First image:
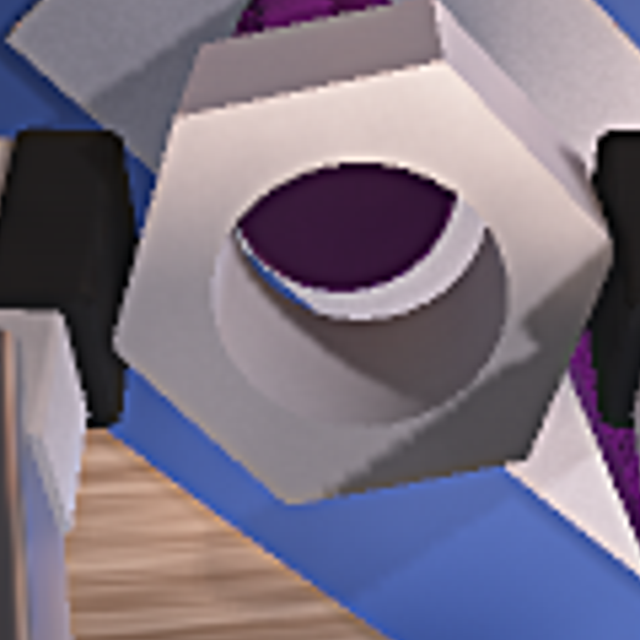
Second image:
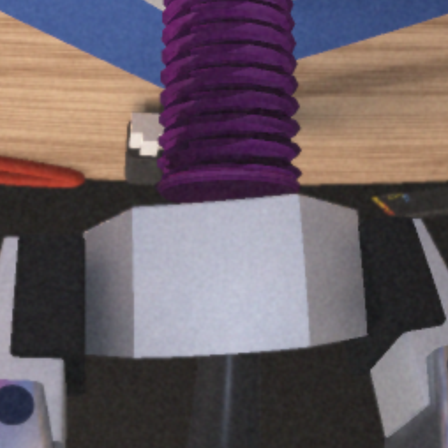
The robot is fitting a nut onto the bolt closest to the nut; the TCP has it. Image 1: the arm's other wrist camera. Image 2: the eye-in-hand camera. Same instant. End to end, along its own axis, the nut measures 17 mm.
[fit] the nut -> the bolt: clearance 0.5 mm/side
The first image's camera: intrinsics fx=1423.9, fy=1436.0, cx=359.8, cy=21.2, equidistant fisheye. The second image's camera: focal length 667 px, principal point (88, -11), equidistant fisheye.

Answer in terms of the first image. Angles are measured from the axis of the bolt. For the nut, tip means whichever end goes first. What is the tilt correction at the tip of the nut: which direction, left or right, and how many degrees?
Left, 4°

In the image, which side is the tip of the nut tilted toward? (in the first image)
Right

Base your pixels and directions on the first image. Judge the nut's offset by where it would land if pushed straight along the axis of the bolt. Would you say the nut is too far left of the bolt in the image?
No

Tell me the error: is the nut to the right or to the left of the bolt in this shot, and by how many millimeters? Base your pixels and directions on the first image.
To the right, 1 millimeter

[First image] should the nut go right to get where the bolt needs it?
no
